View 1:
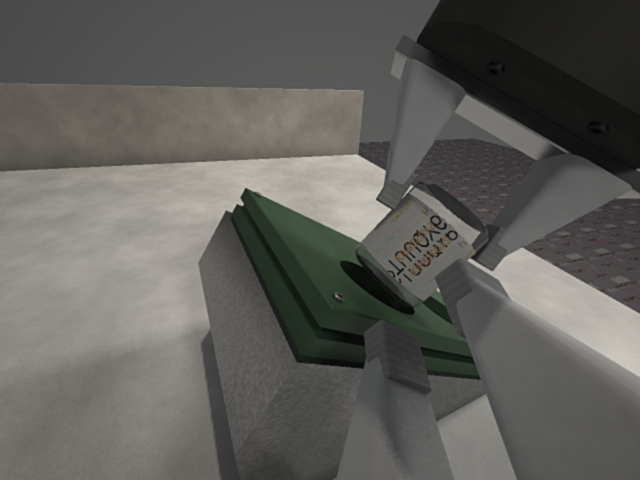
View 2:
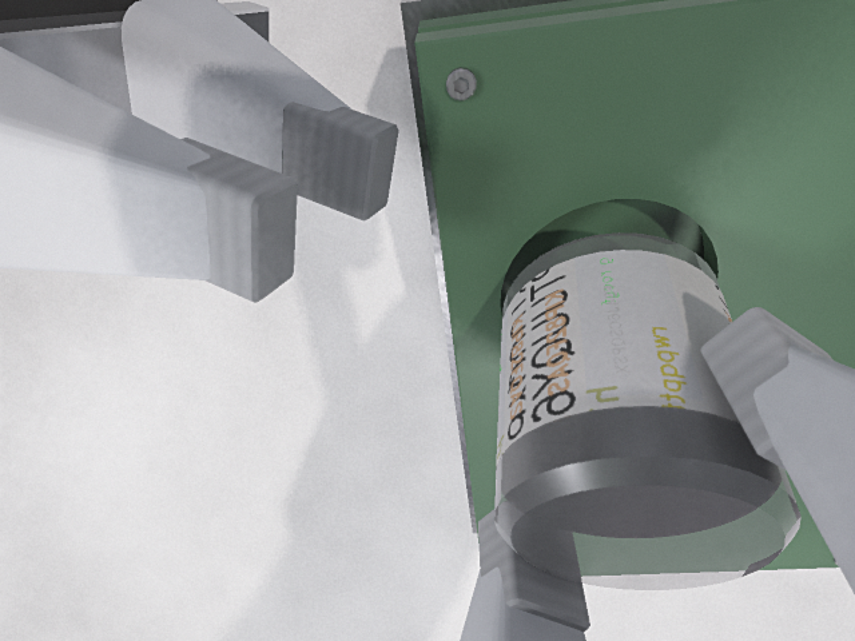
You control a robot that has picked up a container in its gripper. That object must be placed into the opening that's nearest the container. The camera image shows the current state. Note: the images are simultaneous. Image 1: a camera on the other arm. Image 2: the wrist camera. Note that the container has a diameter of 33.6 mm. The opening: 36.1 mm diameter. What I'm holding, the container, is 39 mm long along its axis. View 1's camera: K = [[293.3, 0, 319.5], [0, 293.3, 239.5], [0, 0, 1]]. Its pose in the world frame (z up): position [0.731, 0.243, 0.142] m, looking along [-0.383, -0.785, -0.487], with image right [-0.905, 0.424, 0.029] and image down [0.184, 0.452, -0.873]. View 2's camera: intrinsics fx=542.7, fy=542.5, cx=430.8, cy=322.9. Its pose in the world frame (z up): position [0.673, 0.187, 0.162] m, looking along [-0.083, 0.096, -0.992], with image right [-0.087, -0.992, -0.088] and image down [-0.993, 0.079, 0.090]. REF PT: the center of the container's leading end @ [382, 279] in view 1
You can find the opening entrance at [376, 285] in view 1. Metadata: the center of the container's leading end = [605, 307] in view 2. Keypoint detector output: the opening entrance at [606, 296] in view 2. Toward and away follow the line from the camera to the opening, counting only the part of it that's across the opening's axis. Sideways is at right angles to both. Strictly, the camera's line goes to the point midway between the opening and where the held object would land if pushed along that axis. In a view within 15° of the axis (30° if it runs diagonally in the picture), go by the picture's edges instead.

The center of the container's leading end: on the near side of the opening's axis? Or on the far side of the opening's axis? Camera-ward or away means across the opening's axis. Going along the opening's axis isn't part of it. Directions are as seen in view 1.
near side
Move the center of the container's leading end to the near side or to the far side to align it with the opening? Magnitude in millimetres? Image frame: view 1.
far side, 1 mm
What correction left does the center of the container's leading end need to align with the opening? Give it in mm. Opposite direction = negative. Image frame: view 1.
0
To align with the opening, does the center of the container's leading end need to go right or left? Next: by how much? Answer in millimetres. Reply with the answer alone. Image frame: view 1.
0 mm
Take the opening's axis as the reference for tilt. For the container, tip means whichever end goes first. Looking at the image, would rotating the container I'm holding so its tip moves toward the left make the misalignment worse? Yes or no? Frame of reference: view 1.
Yes
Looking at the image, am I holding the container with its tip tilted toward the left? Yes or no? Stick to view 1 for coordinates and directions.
Yes
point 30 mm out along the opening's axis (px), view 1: [419, 224]
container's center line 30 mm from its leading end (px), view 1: [436, 225]
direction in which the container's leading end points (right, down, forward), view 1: [-0.66, 0.72, 0.20]
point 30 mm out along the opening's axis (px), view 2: [659, 432]
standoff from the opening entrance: 4 mm
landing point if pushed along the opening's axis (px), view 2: [600, 294]
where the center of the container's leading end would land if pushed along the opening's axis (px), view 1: [377, 286]
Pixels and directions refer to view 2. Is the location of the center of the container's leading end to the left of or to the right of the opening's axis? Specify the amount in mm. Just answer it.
left, 1 mm
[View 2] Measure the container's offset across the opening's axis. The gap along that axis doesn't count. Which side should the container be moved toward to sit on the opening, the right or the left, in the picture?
right
